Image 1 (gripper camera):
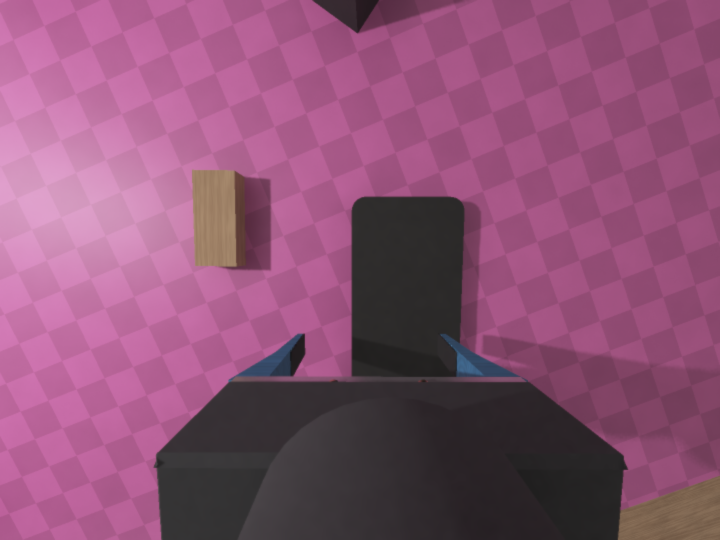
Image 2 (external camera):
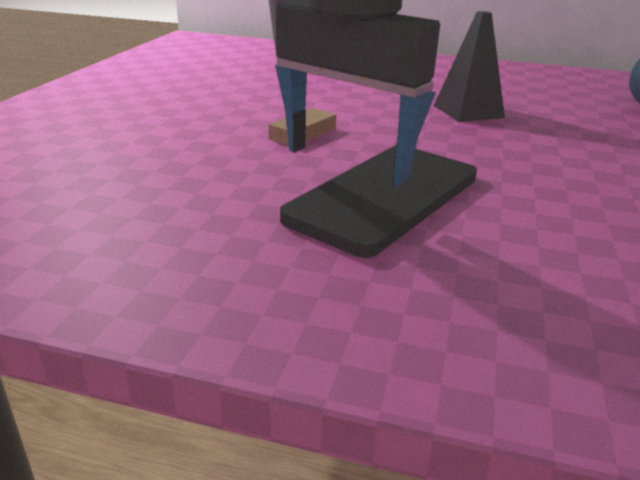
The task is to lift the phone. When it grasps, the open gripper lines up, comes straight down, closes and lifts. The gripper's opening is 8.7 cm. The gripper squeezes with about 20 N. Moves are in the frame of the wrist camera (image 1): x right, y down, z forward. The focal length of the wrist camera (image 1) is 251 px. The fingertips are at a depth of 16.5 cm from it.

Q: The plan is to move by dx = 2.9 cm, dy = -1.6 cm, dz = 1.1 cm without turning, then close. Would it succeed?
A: No

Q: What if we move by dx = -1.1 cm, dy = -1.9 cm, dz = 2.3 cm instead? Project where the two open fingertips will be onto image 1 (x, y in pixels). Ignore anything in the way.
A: (297, 309) and (413, 309)

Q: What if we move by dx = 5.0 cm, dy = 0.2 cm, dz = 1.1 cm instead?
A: (379, 341) and (503, 342)

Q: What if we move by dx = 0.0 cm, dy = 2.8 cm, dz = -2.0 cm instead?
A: (297, 402) and (448, 403)

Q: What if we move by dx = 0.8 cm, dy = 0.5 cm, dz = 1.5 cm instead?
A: (321, 344) and (442, 344)

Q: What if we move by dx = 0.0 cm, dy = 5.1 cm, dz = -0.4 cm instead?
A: (304, 424) and (439, 424)

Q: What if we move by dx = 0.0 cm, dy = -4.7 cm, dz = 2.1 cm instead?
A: (311, 271) and (428, 271)
